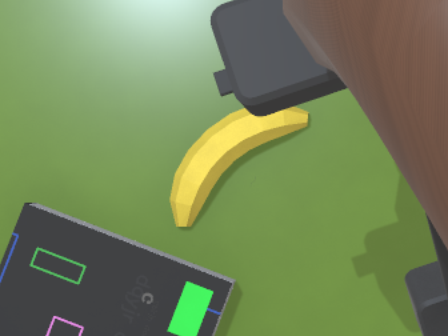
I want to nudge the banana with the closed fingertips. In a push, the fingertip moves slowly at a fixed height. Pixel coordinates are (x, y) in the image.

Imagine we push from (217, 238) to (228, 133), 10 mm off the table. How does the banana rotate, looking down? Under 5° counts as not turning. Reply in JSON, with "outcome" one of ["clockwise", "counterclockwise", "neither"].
{"outcome": "clockwise"}
